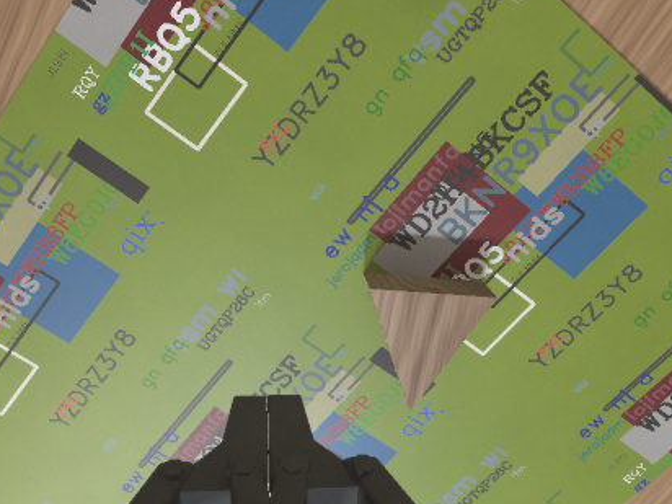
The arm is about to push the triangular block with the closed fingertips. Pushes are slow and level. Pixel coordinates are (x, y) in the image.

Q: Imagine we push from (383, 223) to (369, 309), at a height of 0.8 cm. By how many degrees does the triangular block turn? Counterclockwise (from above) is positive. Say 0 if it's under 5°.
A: 37
